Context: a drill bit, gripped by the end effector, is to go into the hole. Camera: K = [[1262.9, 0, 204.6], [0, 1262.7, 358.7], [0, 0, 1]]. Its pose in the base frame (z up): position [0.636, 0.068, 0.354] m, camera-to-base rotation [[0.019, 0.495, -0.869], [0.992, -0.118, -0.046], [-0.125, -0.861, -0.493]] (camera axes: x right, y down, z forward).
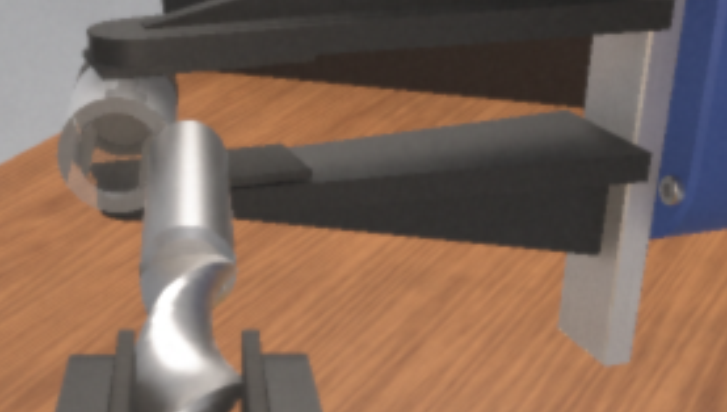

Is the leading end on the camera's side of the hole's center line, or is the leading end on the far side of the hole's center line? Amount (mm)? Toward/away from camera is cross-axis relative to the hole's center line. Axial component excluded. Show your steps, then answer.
Leading end at x=187, y=156, hole at x=117, y=156
Gap along the axis ≈ 1.1 mm
Pushed straight in, it lands at x=187, y=153
Its miss has a component of 8.4 px towards the camera
Scale that way ≈ 6.94 px/mm
Offset = 8.4 / 6.94 = 1.2 mm
Answer: 1.2 mm to the camera's side
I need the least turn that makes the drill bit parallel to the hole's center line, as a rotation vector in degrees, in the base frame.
[0, 0, 0]
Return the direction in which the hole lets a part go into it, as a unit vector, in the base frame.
[-1.00, 0.00, -0.05]
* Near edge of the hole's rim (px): x=119, y=116
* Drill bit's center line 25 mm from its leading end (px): x=187, y=220
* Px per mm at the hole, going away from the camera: 6.9
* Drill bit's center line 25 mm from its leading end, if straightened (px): x=187, y=220
